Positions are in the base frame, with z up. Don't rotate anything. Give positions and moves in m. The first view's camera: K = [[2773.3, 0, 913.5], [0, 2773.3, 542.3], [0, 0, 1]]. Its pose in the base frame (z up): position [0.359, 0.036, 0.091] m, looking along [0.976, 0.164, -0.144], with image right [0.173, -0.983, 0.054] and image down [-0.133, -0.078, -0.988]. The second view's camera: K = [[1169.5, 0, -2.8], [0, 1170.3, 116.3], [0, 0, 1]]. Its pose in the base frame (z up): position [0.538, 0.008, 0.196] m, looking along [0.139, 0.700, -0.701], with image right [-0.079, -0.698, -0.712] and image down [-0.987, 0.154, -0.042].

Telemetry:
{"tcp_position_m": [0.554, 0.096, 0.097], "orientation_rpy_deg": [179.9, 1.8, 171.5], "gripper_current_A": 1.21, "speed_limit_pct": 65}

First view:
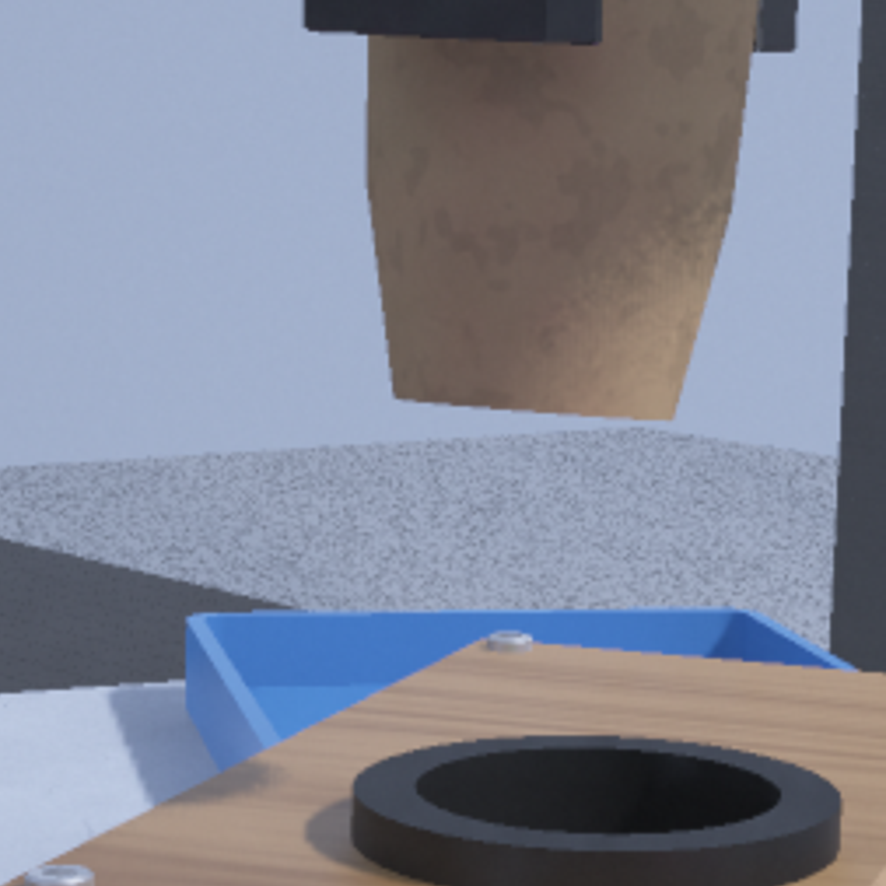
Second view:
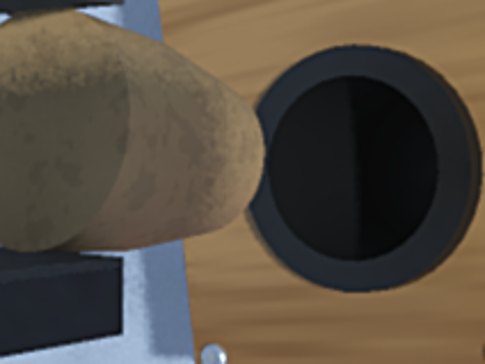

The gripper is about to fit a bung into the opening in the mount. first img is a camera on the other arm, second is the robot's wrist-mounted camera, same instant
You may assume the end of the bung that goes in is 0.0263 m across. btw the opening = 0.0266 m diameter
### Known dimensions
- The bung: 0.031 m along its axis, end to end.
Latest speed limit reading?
65%
